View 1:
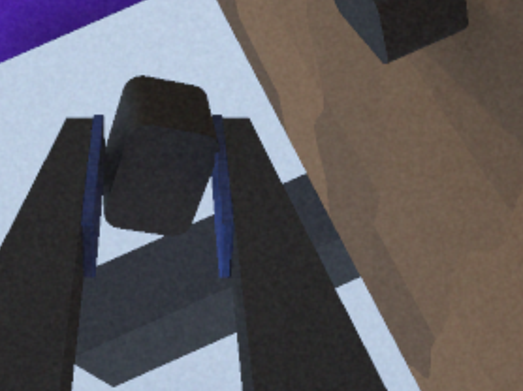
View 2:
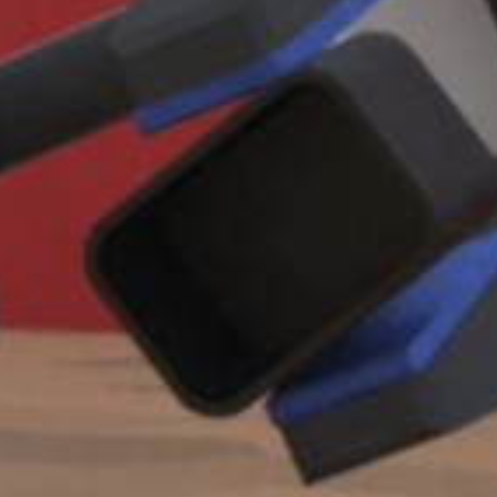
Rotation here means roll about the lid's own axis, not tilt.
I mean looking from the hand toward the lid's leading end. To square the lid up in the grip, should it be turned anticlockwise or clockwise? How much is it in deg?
Anticlockwise, 16°
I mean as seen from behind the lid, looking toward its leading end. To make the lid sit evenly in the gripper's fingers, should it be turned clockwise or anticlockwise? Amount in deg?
Anticlockwise, 16°
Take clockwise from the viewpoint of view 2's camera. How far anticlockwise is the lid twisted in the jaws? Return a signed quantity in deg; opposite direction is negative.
16
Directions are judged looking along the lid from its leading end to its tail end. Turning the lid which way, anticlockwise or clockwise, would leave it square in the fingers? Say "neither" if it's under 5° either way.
Clockwise
